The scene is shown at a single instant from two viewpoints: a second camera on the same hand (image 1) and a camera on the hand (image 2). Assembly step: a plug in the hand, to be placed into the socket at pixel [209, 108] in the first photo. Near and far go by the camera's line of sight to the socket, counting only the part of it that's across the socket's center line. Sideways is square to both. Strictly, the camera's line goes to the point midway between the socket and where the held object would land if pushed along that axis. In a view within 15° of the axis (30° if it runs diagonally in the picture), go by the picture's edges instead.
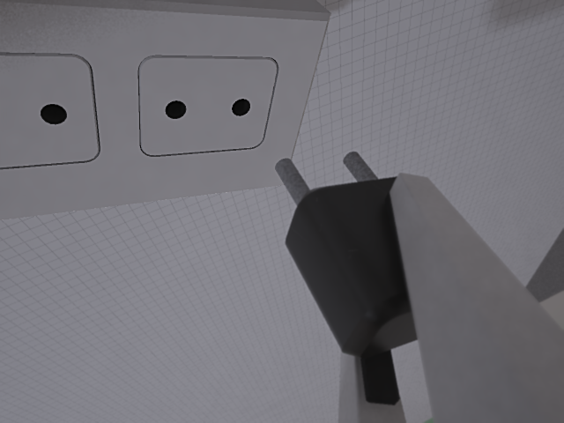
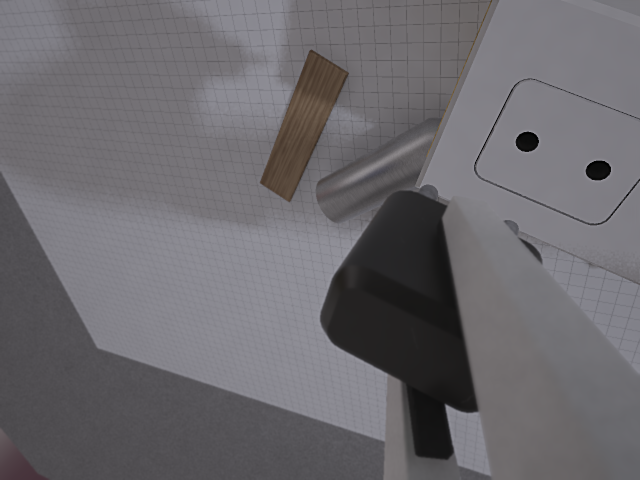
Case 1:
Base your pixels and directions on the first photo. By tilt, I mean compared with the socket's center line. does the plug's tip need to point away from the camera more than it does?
yes
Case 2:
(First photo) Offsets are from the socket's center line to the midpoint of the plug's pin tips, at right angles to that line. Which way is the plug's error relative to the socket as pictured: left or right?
Right
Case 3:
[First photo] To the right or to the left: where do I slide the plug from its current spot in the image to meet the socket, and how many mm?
To the left, 17 mm
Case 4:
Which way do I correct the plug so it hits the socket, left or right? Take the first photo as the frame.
left
